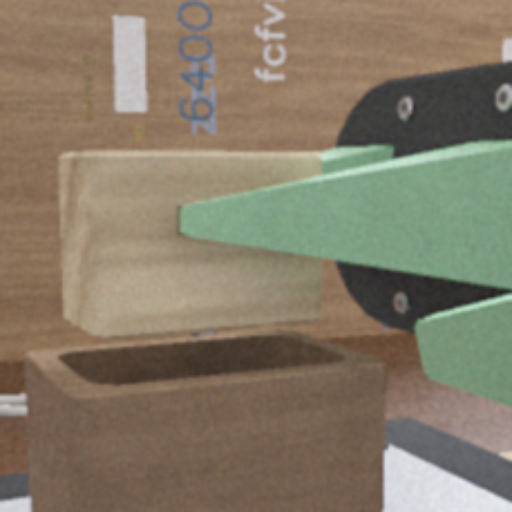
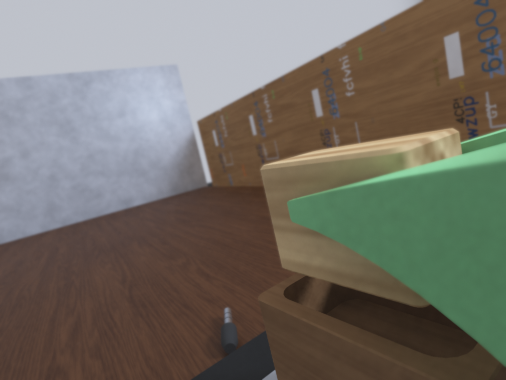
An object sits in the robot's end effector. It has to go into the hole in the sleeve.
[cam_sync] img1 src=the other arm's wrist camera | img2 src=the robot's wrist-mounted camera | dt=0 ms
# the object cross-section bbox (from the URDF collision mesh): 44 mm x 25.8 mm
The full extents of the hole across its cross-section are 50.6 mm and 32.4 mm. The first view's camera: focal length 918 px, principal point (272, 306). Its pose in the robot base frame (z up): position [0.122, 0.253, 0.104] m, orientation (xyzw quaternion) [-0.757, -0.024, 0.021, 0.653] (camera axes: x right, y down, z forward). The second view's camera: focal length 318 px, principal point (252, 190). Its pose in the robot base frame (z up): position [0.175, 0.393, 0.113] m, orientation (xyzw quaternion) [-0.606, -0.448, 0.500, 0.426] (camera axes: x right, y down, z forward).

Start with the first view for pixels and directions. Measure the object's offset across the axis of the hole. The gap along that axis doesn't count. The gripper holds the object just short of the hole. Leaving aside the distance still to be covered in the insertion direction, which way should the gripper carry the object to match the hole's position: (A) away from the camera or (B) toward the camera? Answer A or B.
A

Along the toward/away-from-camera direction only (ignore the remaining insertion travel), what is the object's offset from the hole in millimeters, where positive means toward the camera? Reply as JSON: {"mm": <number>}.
{"mm": 1.5}

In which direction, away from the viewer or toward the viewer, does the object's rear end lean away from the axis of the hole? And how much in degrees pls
0°
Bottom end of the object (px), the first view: (192, 321)
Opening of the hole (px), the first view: (201, 356)
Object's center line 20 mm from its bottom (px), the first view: (190, 216)
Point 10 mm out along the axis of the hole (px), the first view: (200, 305)
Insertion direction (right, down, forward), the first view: [0.00, 0.99, 0.15]
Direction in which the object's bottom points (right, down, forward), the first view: [0.00, 0.99, 0.15]
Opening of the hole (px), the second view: (380, 290)
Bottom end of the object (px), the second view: (367, 265)
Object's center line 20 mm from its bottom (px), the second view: (353, 193)
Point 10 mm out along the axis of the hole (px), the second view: (373, 255)
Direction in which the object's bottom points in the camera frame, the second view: [0.22, 0.97, 0.13]
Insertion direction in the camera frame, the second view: [0.22, 0.96, 0.14]
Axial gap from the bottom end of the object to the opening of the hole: 7.1 mm
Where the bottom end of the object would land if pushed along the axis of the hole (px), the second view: (371, 290)
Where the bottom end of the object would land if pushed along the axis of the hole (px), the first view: (192, 358)
